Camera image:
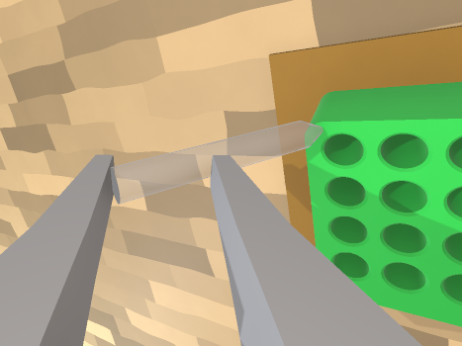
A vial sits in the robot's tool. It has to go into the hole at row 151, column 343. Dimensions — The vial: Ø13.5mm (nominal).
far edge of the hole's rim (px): [338, 165]
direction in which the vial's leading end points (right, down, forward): [0.91, -0.19, 0.38]
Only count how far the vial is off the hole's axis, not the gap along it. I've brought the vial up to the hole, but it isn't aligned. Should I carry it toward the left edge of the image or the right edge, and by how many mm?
The right edge, 12.0 mm
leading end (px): [320, 129]
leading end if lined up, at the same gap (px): [342, 152]
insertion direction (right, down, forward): [0.53, -0.36, 0.77]
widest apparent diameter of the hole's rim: 40 px
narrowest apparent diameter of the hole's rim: 31 px
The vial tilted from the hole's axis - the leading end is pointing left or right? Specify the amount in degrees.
right, 33°
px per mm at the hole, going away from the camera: 1.8
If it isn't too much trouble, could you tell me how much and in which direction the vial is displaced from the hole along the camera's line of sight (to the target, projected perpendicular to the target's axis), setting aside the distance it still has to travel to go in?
8.9 mm toward the camera
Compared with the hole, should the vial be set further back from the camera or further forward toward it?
Further back
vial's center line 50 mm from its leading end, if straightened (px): [300, 180]
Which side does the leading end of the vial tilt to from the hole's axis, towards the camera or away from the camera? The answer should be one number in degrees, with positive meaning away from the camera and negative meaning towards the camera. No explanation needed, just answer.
-1
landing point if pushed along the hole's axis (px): [320, 128]
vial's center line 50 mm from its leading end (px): [236, 152]
